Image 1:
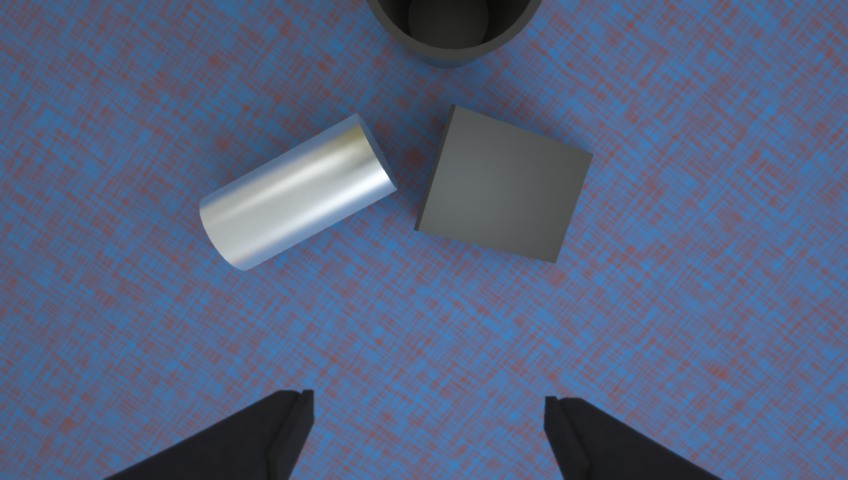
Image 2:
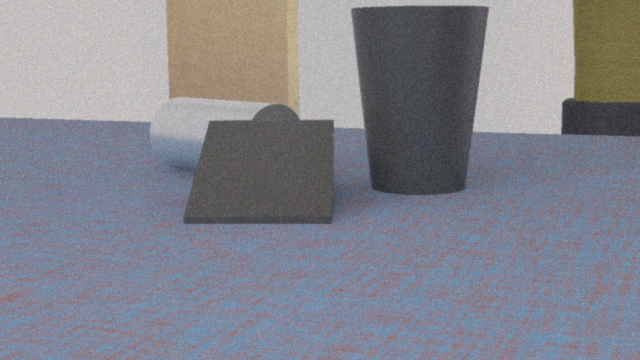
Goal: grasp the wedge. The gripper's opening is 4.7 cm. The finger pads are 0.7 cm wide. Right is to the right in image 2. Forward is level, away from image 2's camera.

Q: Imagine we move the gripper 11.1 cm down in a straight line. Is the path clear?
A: Yes.
